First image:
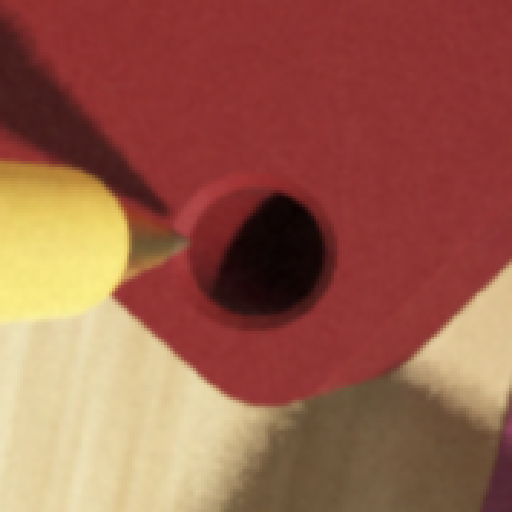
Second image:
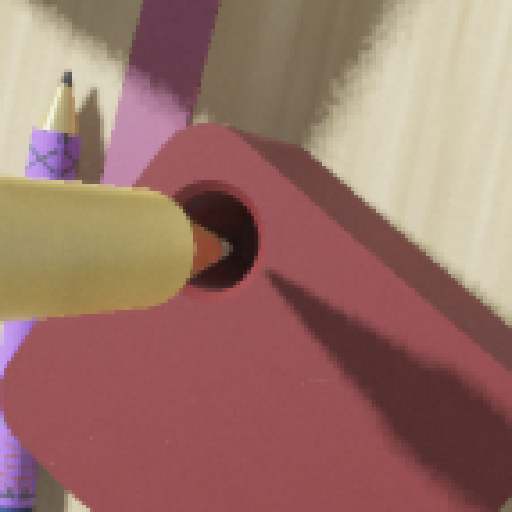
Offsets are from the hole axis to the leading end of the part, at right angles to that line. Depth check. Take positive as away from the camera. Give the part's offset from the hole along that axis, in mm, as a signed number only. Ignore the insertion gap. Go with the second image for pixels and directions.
-5.3
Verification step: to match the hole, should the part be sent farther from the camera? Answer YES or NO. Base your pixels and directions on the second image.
YES
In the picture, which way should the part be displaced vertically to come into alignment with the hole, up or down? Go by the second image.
Up
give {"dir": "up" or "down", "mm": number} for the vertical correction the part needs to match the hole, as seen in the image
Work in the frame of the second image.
{"dir": "up", "mm": 1.1}
